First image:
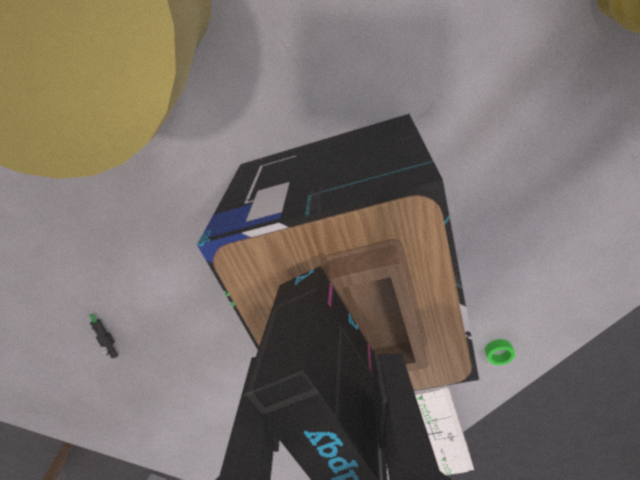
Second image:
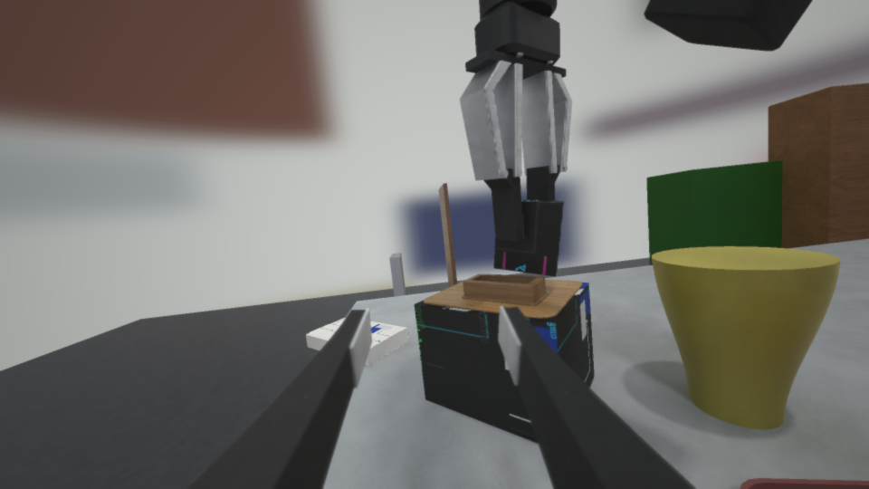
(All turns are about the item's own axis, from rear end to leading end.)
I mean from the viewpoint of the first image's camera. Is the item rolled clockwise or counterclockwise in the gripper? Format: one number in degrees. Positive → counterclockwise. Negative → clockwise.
28

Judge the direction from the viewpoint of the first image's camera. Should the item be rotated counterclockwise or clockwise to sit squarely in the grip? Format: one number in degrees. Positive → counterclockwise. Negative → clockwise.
-28

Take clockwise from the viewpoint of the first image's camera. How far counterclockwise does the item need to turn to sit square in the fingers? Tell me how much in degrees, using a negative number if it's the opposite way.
-28
